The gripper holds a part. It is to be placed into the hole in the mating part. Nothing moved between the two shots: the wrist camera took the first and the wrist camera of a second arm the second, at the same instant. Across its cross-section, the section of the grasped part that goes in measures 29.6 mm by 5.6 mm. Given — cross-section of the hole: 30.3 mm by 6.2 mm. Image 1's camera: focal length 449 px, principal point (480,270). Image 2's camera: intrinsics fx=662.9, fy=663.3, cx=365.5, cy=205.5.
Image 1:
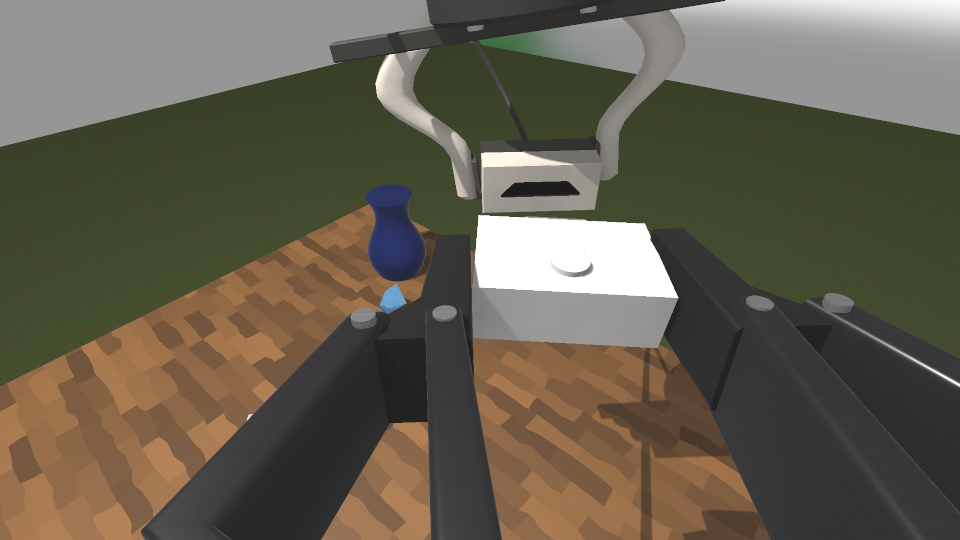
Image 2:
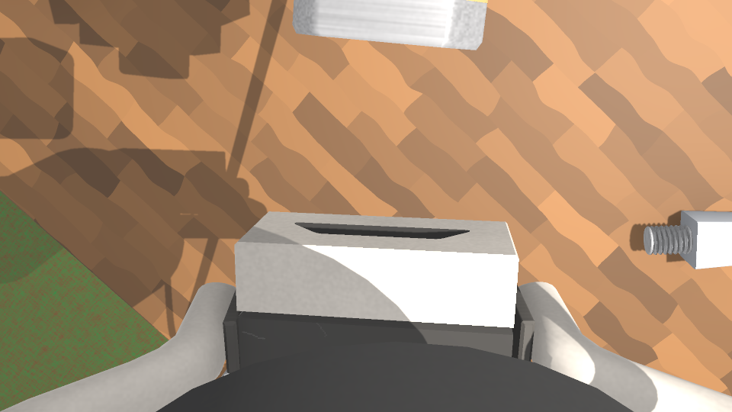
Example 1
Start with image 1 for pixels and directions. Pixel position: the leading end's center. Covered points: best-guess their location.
(554,224)

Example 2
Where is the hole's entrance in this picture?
(540,189)

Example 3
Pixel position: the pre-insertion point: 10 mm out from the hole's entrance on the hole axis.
(544,202)

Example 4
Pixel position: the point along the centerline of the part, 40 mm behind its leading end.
(568,312)

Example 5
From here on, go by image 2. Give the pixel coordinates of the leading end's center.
(382,41)

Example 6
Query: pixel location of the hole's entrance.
(379,231)

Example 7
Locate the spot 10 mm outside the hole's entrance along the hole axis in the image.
(380,172)

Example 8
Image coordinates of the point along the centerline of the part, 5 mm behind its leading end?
(385,7)

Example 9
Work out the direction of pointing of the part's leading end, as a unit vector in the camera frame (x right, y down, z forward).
[-0.09, 0.96, 0.26]

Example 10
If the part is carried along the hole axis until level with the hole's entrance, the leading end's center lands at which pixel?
(378,238)

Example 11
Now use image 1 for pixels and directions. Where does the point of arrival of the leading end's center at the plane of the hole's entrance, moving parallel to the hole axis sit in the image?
(540,179)

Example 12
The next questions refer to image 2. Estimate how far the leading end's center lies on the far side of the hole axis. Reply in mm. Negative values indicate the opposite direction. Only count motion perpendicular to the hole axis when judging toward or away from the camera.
-4

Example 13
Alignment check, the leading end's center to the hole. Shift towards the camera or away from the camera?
Away

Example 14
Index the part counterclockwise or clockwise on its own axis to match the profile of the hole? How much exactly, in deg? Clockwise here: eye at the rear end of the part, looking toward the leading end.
Counterclockwise, 3°

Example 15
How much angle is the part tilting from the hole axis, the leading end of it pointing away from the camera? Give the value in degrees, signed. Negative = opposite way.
1

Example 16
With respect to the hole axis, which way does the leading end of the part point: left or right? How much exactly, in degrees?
Left, 4°

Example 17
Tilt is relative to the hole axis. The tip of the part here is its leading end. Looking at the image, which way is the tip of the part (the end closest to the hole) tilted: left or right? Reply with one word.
left

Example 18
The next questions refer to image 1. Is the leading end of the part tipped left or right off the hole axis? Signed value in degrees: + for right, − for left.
4
